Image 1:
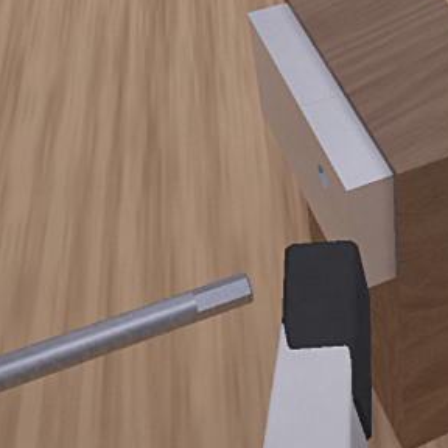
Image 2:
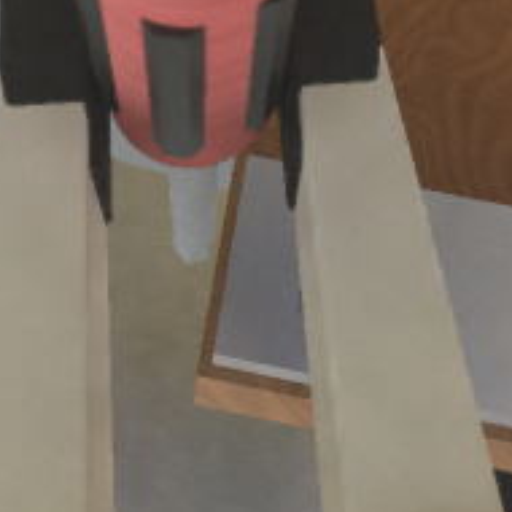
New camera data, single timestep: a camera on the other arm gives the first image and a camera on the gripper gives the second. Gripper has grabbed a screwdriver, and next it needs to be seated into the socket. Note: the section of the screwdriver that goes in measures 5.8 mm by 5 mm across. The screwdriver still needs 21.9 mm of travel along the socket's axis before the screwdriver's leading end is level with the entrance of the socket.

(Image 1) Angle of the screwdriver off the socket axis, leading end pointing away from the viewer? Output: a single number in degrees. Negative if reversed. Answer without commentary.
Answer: 2
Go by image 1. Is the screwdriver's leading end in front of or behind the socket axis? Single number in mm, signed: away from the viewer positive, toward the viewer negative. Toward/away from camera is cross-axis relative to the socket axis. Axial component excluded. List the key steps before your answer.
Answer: Leading end at [249, 286], socket at [322, 176]
Gap along the axis ≈ 21.9 mm
Pushed straight in, it lands at [359, 245]
Its miss has a component of 13.5 px toward the viewer
Scale that way ≈ 1.06 px/mm
Offset = 13.5 / 1.06 = 12.7 mm
So: -12.7
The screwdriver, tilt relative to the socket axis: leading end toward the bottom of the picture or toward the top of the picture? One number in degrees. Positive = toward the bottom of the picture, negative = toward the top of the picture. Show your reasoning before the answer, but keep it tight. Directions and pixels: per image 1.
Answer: Leading end at [249, 286]
30 mm back along its center line: [79, 346]
If it were straight, that would be at [80, 348]
The difference has a component of 3.3 px toward the top of the picture
At about 5.87 px/mm, that's 3.3 / 5.87 = 0.6 mm
Its back end leans asin(0.6 / 30) = 1° that way, so its leading end points toward the bottom of the picture
So: 1
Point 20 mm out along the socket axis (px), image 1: [227, 208]
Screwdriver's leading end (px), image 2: [194, 244]
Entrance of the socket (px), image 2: [314, 304]
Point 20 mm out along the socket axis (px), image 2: [326, 277]
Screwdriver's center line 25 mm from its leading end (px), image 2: [193, 205]
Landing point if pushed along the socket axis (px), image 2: [192, 277]
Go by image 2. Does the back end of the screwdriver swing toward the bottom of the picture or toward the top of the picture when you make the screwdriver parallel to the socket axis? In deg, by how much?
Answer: 2 degrees up
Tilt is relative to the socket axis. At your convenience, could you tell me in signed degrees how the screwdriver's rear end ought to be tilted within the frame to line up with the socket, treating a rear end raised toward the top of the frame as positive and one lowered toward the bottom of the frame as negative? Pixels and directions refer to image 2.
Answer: +2°
